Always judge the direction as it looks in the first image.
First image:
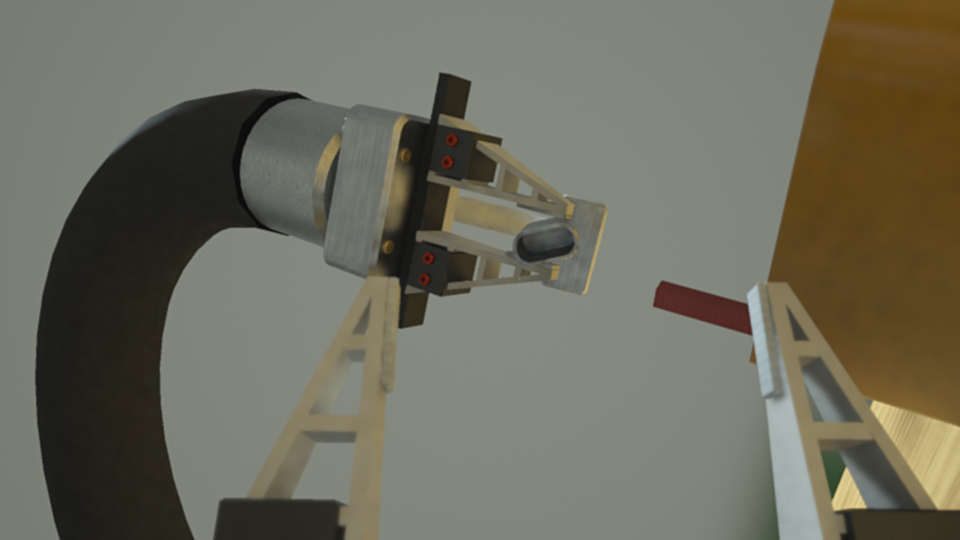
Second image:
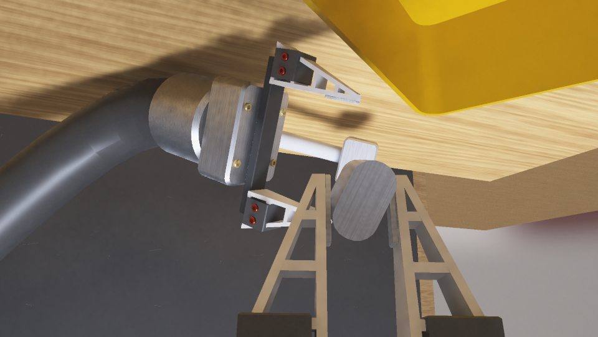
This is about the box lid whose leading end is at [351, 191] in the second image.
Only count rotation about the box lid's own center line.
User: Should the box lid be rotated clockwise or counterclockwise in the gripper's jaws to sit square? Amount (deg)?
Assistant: clockwise, 26°
